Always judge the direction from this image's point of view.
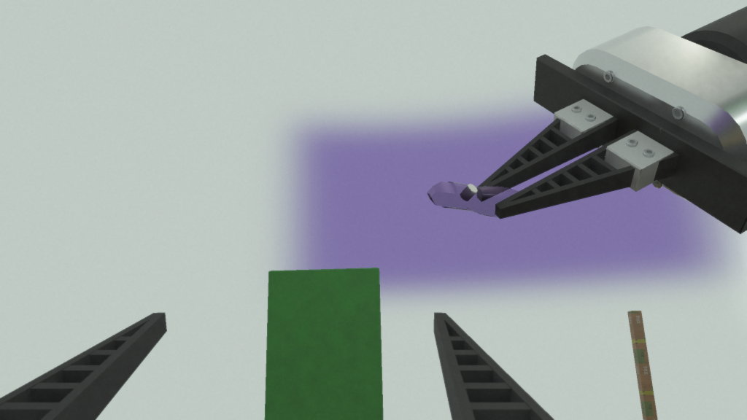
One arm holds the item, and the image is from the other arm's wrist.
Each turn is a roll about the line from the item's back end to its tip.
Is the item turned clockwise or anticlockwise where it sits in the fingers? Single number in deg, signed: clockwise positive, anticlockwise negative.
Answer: 16
